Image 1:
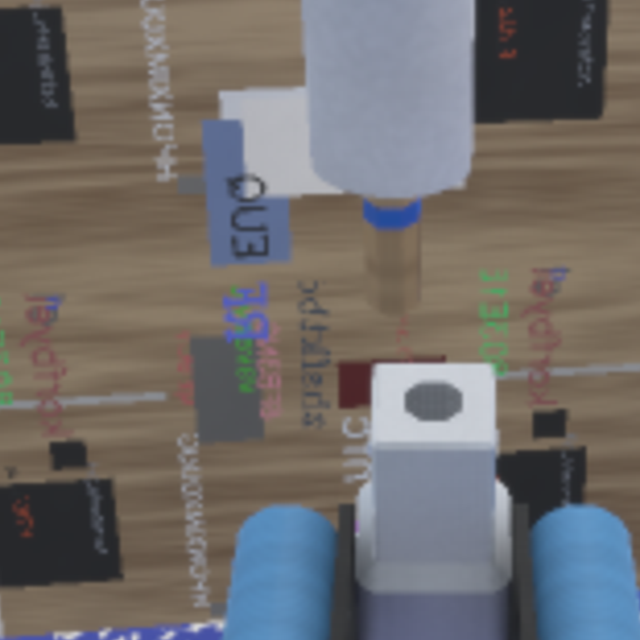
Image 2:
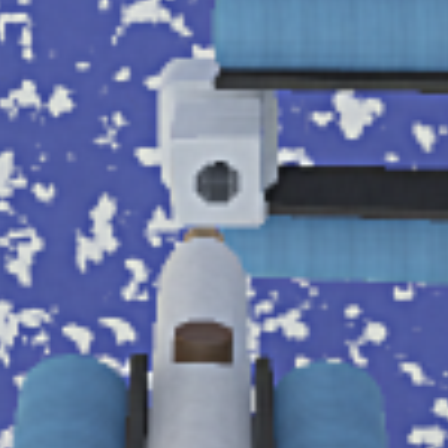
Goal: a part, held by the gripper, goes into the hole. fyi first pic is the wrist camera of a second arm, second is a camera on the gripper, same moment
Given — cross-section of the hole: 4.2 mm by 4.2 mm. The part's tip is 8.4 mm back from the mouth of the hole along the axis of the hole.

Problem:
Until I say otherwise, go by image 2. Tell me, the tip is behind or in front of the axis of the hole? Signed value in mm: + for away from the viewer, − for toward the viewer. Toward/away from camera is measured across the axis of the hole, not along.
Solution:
2.8

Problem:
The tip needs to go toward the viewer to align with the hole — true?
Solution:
Yes

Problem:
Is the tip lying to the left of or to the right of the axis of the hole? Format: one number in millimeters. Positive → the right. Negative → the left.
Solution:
-1.1

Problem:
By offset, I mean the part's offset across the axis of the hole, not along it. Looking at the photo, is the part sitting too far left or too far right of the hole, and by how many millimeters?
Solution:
Too far left, 1.1 mm
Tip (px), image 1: (394,298)
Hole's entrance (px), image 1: (433,400)
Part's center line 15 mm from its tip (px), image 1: (390,115)
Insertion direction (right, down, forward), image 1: [0.00, 0.75, 0.66]
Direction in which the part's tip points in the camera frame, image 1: [0.00, 0.74, 0.67]
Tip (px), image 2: (203,243)
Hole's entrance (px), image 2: (217,183)
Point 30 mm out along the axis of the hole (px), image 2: (215,313)
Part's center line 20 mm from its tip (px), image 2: (201,336)
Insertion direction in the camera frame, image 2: [0.05, -0.33, 0.94]
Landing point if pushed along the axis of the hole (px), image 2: (204,210)
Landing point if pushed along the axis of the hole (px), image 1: (395,388)

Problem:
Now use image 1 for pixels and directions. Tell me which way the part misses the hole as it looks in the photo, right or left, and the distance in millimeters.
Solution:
Left, 2.7 millimeters
